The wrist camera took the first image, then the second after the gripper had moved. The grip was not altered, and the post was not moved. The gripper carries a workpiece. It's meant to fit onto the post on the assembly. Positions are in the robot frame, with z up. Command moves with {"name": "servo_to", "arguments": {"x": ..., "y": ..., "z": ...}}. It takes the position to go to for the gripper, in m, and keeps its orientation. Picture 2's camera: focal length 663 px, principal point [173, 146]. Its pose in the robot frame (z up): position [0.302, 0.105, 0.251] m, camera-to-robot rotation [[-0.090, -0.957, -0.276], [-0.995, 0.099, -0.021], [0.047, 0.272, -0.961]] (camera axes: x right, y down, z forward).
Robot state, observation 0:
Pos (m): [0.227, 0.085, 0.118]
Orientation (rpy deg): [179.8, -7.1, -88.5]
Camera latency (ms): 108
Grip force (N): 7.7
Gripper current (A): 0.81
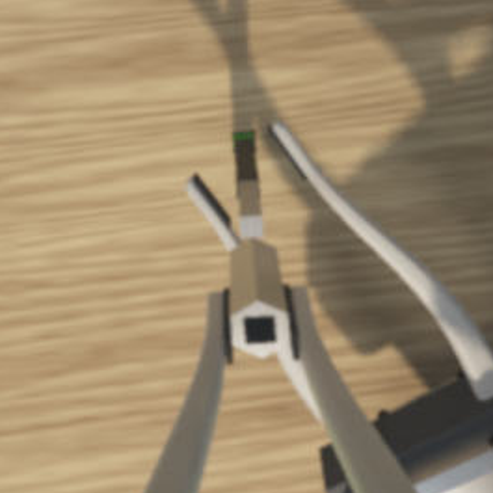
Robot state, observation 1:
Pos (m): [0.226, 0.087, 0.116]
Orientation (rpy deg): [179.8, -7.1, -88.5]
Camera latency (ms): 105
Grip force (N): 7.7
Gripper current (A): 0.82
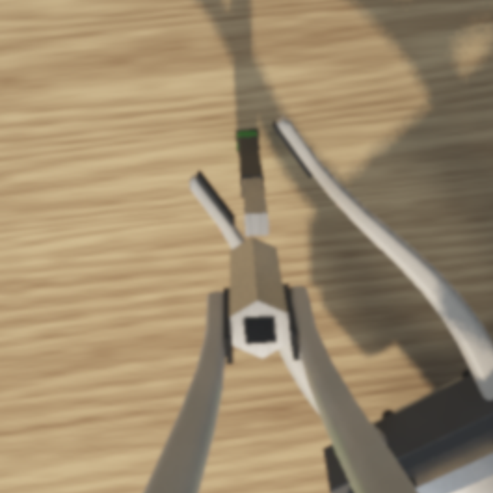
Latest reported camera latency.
105 ms
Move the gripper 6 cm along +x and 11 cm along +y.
{"name": "servo_to", "arguments": {"x": 0.286, "y": 0.197, "z": 0.116}}
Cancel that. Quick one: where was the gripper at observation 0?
[0.227, 0.085, 0.118]
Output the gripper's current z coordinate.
0.116
